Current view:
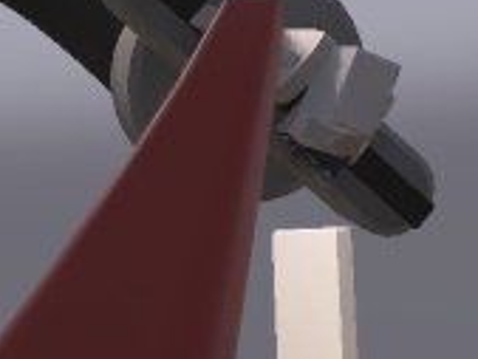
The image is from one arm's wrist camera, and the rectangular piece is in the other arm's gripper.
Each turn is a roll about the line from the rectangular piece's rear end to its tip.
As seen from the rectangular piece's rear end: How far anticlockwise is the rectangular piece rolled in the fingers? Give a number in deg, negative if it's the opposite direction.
-18.8

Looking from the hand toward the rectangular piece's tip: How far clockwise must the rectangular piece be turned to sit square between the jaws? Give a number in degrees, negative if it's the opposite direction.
-18.8
